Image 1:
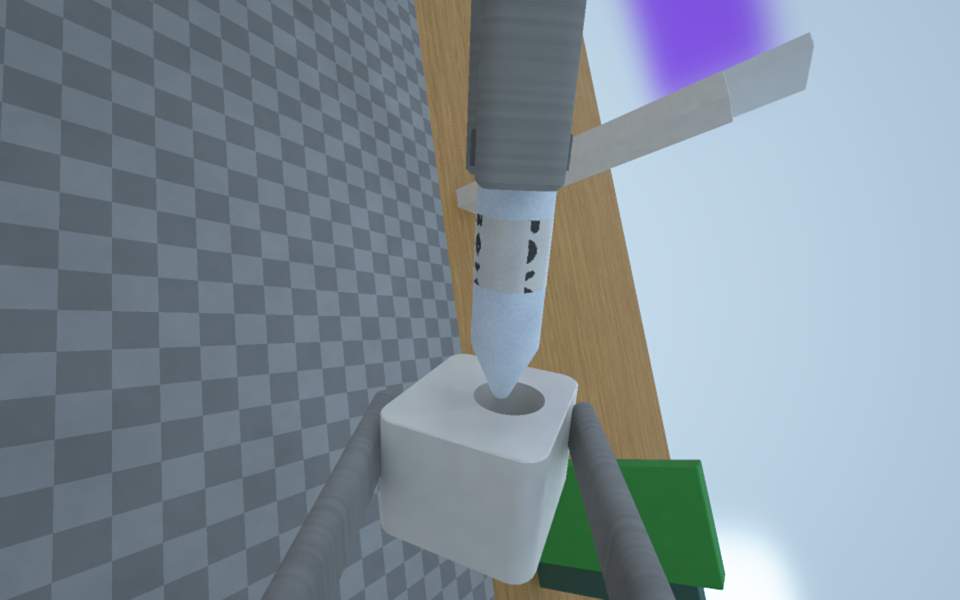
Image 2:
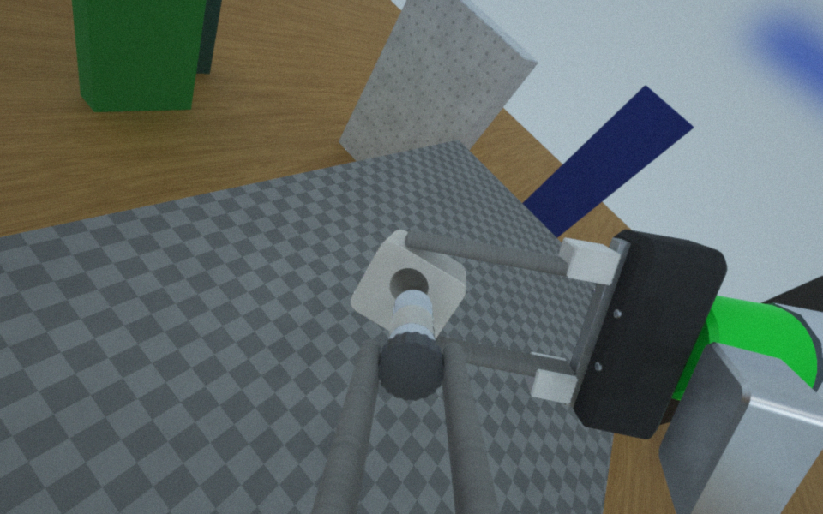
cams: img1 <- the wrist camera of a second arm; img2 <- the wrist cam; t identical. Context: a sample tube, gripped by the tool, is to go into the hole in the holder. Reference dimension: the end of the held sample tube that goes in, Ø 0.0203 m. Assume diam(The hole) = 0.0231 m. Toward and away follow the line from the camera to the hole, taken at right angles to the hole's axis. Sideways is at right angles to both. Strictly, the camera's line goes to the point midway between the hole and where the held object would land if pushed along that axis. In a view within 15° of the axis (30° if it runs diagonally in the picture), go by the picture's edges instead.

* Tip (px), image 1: x=500, y=393
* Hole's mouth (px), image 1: x=509, y=396
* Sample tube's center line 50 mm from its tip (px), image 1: x=513, y=236
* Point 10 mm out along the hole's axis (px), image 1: x=511, y=368
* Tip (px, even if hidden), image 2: x=413, y=294
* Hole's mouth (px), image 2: x=408, y=287
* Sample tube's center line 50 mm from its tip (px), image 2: x=412, y=337
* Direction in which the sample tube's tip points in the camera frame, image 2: [0.02, -0.28, 0.96]
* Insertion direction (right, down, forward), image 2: [0.14, -0.25, 0.96]
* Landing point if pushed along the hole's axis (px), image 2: x=414, y=292
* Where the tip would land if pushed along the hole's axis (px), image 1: x=500, y=401

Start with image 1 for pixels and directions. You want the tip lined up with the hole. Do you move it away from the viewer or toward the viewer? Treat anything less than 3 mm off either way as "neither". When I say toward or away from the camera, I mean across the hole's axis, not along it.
Away

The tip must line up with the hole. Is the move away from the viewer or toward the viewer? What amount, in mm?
Away, 3.8 mm

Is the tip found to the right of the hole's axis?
No

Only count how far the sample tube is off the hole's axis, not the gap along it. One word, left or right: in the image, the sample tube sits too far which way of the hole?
left

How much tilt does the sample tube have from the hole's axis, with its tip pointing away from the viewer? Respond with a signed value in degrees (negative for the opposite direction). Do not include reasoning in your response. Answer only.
7

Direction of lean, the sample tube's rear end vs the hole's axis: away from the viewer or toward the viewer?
Toward

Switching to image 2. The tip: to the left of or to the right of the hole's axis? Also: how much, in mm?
Right, 4.2 mm

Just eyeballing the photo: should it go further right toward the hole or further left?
It should go further left.
